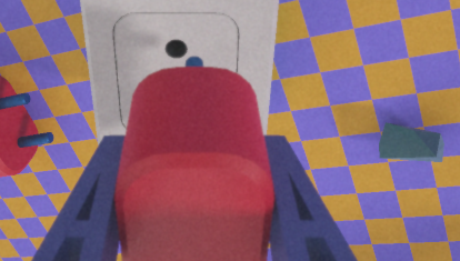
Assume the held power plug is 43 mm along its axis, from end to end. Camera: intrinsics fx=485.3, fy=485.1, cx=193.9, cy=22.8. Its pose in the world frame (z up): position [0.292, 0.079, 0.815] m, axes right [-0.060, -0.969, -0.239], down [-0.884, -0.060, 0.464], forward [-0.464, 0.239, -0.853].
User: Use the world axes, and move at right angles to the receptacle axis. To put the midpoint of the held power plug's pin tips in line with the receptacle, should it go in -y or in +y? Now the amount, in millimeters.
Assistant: +y, 4.7 mm

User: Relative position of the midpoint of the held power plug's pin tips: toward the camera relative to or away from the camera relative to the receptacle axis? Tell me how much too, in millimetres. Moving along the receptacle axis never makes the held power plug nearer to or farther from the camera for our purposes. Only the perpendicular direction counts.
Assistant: toward, 2.8 mm

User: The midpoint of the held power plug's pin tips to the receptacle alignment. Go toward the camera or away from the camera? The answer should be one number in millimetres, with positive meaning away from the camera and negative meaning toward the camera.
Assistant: +2.8

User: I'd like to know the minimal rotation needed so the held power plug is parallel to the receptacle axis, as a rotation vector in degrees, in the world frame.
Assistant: [0, 0, 0]

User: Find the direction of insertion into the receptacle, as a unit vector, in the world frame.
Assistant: [0.01, 0.24, -0.97]

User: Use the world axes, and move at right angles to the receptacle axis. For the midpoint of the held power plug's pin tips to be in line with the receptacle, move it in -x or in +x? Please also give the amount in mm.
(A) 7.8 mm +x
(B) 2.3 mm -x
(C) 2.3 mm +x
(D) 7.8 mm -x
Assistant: B

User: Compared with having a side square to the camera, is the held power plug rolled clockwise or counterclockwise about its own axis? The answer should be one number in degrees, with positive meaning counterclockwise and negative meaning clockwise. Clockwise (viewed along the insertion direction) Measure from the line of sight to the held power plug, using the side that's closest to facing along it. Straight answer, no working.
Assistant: 0.0

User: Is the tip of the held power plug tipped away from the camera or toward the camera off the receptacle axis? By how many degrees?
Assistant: toward, 0.1 degrees

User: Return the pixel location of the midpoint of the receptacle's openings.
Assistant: (176, 78)

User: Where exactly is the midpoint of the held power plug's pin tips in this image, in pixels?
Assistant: (194, 94)

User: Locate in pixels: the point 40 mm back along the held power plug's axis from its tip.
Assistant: (194, 231)

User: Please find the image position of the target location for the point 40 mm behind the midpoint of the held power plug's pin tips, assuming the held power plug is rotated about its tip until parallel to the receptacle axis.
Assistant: (194, 231)

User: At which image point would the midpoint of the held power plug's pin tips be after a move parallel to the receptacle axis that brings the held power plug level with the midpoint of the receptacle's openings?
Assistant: (194, 70)
